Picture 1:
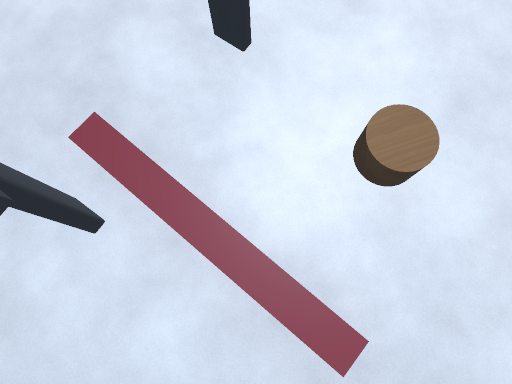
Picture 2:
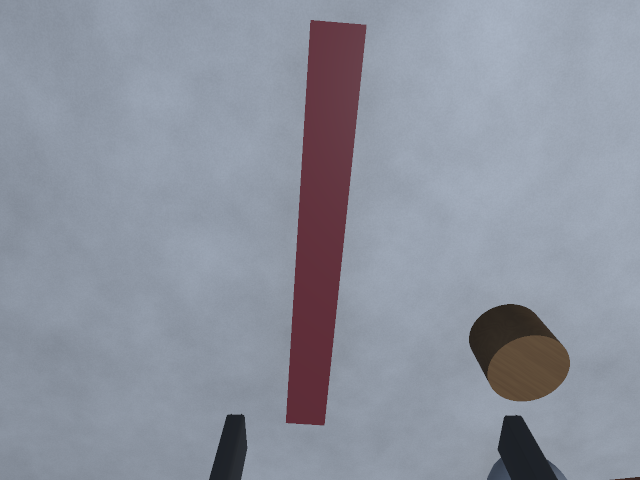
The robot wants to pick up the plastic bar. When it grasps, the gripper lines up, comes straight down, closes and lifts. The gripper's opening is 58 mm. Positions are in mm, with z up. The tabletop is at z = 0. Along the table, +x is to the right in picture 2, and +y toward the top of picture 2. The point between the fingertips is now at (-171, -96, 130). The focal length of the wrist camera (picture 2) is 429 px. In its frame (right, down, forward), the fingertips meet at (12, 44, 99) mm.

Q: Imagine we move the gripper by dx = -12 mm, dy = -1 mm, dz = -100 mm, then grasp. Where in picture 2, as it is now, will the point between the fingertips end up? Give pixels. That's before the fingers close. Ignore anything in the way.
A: (321, 256)

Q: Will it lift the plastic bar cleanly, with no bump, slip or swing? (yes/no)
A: no
